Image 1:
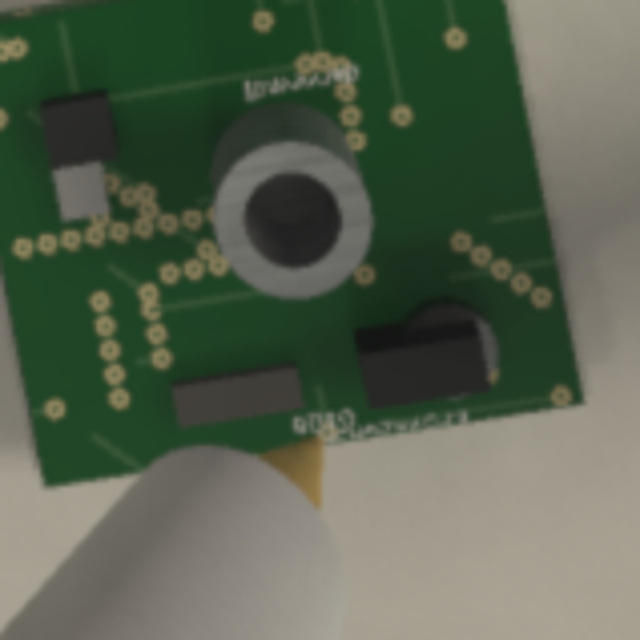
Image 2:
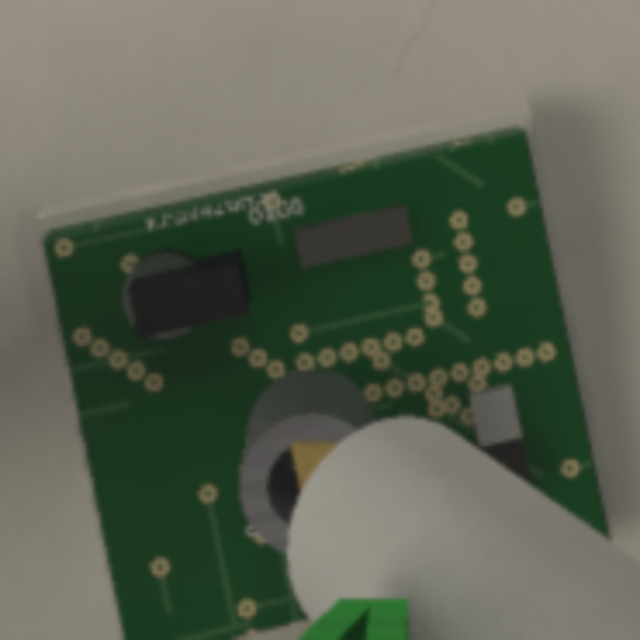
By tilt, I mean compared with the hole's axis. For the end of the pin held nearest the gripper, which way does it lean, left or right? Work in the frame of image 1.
left
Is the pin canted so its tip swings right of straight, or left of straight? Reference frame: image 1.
Right
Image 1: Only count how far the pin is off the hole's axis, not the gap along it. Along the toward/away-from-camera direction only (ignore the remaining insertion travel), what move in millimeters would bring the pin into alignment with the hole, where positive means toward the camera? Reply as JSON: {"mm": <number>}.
{"mm": 9}
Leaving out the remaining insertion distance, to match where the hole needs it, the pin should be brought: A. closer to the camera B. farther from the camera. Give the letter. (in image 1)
A
